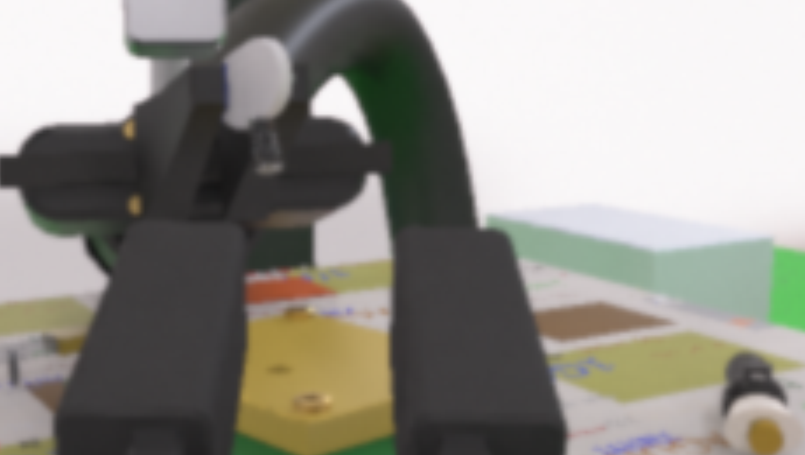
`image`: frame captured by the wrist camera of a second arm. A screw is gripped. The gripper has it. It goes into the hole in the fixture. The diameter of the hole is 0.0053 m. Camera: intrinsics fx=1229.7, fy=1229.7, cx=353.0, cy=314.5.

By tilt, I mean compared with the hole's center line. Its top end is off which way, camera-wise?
Away from the camera.
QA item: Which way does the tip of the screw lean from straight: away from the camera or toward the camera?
The tip leans 20.0° toward the camera.
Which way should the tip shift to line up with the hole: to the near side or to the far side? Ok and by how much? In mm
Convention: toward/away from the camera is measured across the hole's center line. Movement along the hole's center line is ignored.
Hard to tell from this view: probably between 9.0 mm to the near side and 2.0 mm to the far side. A closer look or another angle would help.
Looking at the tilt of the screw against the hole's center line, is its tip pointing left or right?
right
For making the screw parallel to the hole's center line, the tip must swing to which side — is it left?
yes
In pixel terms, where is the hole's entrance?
(278, 369)
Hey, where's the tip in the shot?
(270, 170)
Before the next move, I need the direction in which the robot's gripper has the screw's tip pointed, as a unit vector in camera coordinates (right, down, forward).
[0.19, 0.98, -0.11]
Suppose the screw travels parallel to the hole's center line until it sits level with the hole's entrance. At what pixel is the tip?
(274, 364)
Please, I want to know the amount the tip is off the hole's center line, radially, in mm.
4.4
